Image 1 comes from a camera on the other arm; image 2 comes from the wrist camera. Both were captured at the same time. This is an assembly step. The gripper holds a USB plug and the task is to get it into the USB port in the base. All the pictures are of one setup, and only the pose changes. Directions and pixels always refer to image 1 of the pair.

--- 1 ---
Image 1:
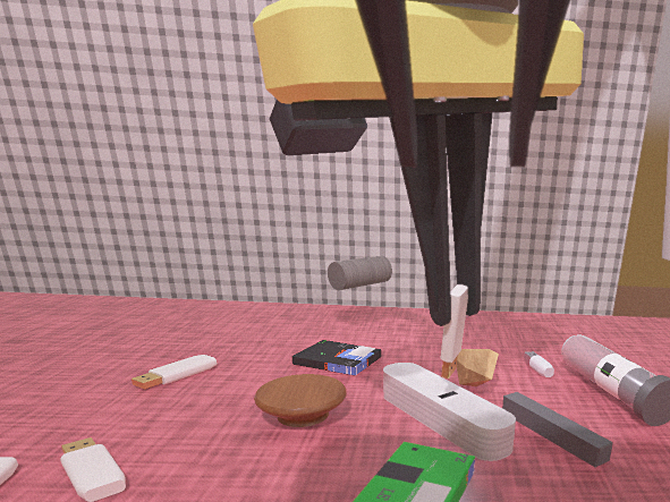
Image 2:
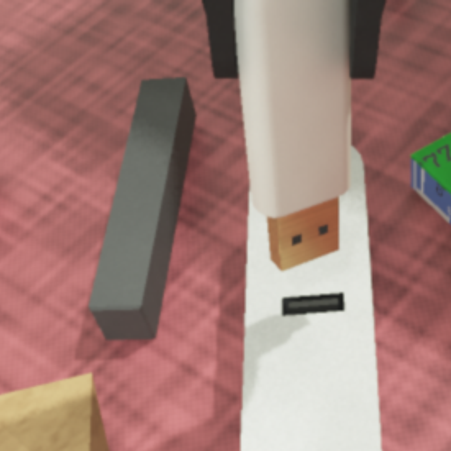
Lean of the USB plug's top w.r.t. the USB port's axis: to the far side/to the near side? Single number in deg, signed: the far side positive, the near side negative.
-11.2
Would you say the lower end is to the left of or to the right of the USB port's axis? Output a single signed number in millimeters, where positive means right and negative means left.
0.0
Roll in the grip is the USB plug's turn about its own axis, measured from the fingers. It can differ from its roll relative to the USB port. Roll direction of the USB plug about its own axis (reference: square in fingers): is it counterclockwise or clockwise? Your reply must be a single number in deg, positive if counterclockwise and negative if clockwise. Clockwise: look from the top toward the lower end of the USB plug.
28.7

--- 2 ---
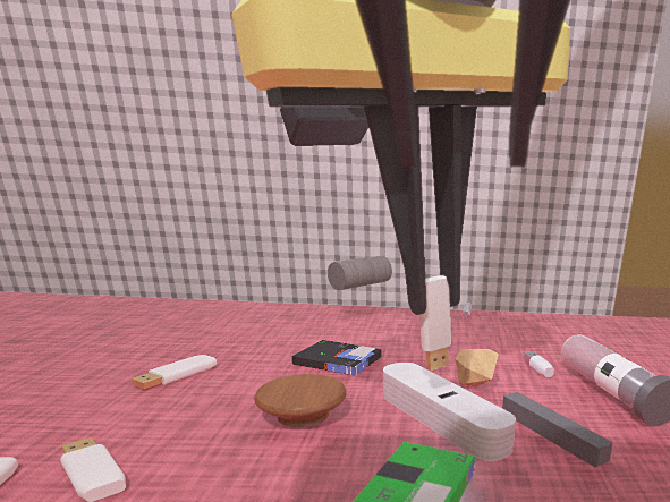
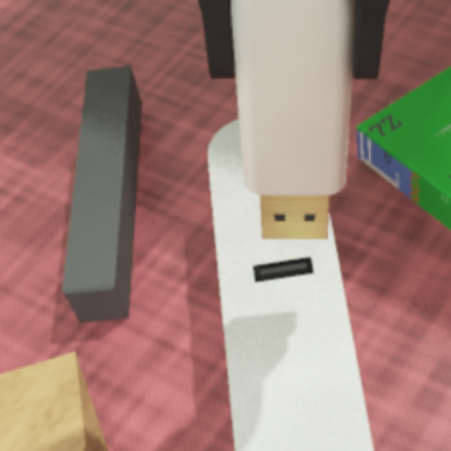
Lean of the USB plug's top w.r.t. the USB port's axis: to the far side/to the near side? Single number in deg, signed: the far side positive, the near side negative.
-3.9
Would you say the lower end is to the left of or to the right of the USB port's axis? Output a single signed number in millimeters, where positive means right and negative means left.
-6.3
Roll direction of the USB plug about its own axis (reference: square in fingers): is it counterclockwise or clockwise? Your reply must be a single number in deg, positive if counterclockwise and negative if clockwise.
0.0

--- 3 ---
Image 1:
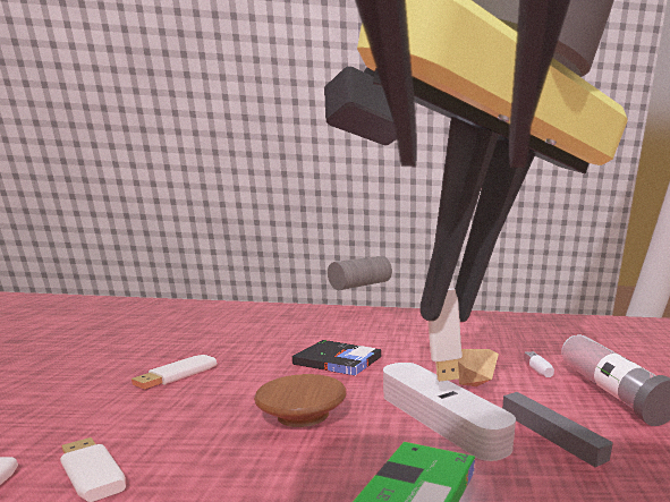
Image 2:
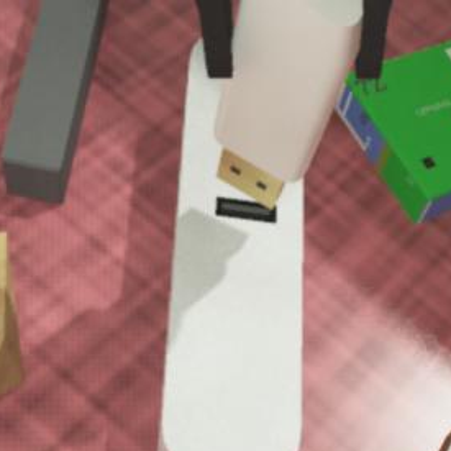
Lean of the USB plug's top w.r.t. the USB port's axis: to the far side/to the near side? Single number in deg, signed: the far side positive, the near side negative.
5.5
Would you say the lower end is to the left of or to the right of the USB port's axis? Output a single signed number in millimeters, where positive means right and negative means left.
-0.1
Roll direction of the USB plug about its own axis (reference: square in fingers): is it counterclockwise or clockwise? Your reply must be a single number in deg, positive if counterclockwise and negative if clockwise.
-26.9

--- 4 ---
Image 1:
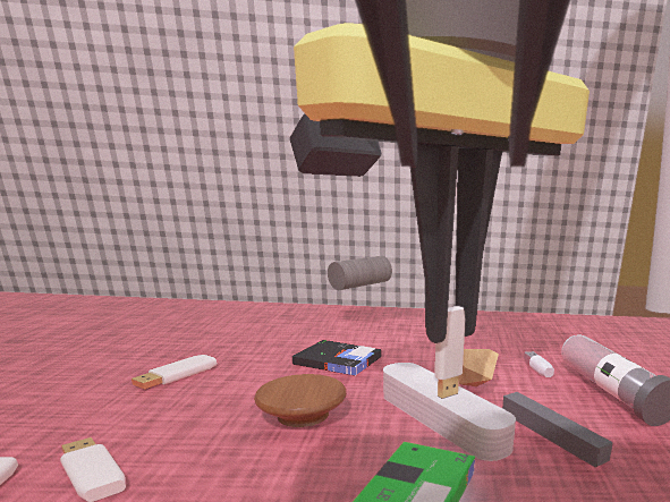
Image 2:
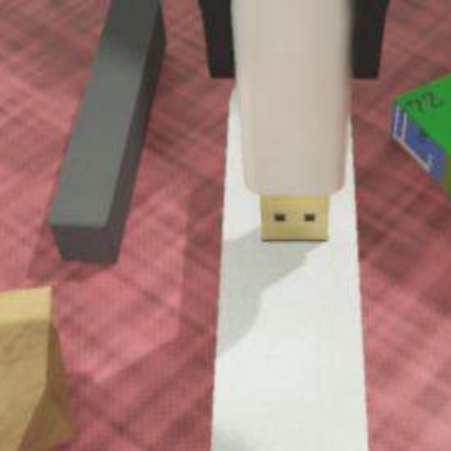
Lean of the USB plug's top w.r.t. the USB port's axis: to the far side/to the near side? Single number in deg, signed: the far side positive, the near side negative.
0.0
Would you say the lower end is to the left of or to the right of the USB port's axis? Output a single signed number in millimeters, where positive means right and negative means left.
0.0
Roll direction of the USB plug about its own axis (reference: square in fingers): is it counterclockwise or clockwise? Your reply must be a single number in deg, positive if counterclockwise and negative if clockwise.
0.0

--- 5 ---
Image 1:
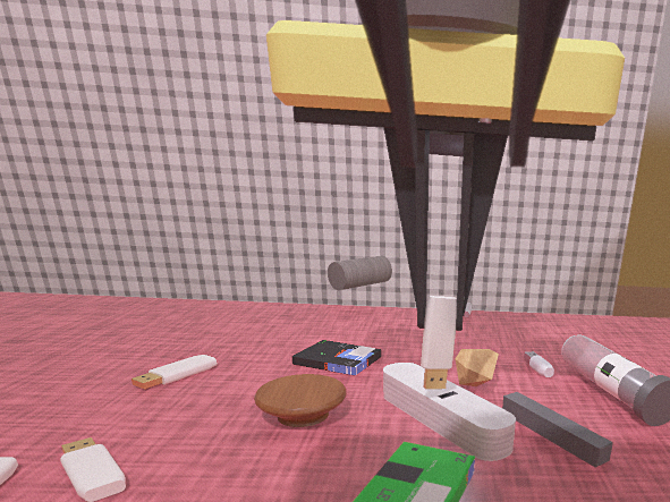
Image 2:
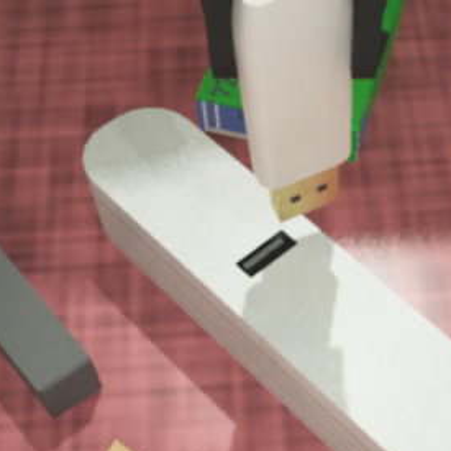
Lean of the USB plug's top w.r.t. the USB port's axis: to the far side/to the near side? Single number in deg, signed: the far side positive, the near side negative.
6.7
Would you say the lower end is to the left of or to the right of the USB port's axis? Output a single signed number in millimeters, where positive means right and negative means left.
-7.7
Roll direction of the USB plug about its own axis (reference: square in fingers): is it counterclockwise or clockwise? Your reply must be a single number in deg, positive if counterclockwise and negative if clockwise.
24.3

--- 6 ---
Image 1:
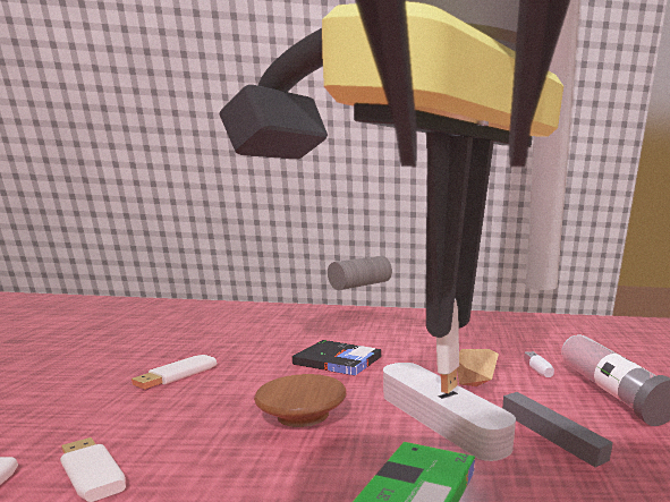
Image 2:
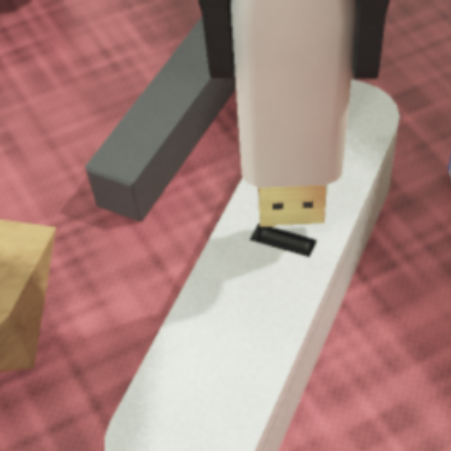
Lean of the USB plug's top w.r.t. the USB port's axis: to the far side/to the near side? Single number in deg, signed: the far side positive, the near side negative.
1.6
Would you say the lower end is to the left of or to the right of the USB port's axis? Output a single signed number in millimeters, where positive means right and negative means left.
0.7
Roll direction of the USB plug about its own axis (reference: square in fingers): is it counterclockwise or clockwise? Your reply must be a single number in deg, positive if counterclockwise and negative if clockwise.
4.1
